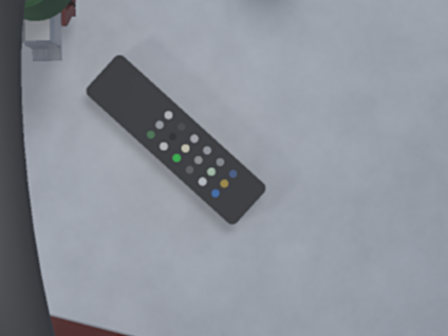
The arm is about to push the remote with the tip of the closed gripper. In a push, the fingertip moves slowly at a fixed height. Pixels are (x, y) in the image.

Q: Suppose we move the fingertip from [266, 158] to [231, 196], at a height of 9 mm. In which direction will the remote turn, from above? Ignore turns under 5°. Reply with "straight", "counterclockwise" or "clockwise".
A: clockwise
